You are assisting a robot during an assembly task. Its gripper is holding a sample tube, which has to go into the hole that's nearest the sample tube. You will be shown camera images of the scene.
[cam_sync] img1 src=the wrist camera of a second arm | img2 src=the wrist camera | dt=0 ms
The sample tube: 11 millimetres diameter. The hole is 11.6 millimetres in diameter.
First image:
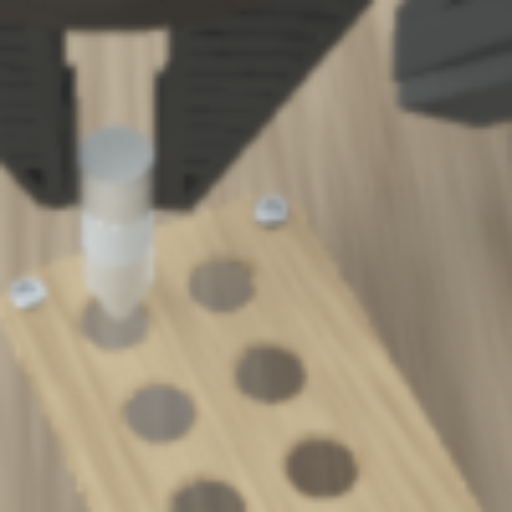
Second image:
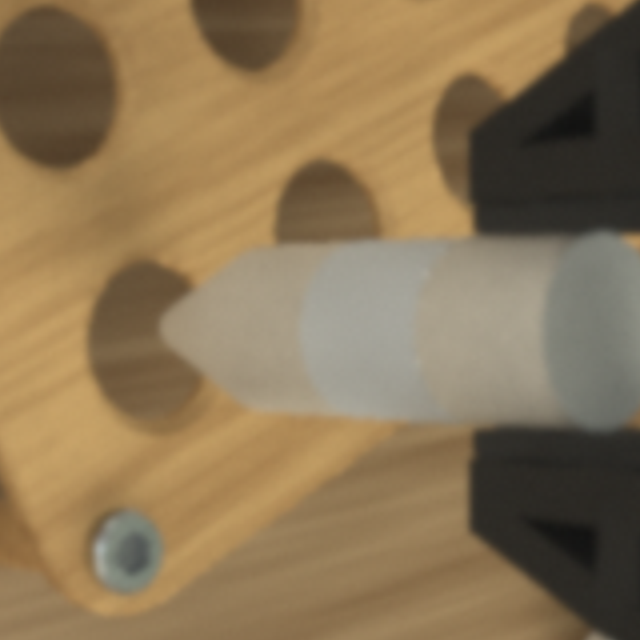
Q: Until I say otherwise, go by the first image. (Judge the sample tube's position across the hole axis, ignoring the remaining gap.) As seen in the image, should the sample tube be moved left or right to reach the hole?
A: Left

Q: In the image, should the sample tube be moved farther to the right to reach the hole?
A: No
